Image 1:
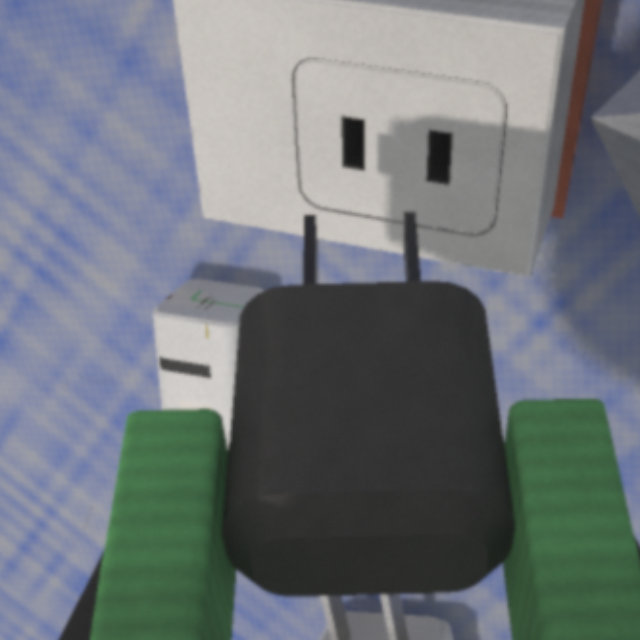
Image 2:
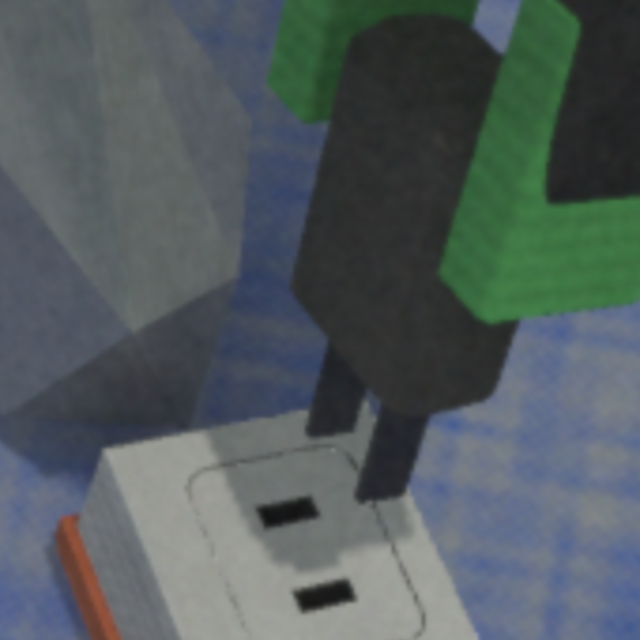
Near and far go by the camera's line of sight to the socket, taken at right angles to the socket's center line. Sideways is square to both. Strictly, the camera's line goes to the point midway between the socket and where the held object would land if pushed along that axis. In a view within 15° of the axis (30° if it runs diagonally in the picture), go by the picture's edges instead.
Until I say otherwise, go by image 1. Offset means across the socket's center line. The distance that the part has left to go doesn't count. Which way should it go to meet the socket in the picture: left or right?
Left

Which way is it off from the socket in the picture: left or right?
Right

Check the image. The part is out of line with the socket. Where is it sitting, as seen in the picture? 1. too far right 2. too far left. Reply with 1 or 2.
1

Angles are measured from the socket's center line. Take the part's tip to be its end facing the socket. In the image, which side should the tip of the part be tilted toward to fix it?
Right

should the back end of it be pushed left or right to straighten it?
left

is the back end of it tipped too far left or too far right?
right
